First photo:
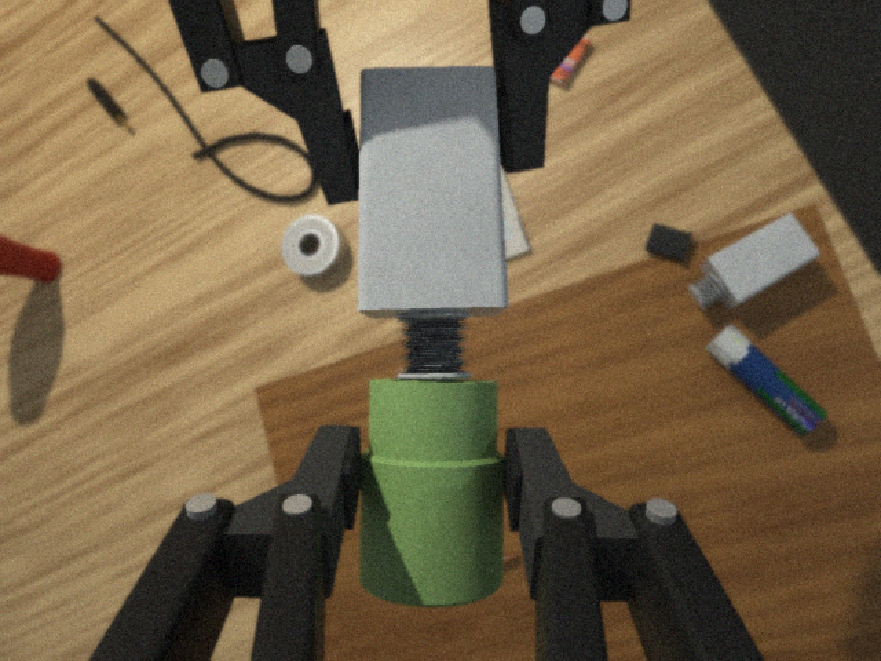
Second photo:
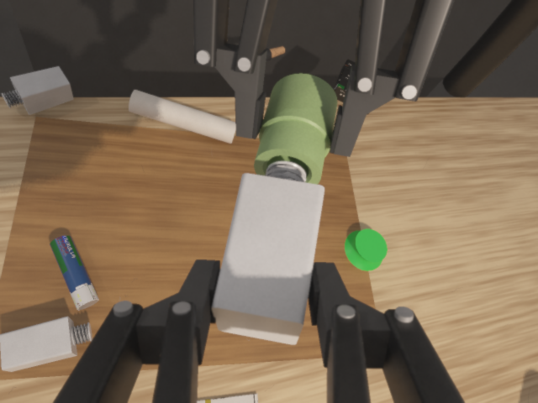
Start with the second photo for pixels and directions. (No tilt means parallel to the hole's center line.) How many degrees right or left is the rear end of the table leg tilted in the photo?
2° right.
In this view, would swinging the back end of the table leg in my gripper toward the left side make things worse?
No
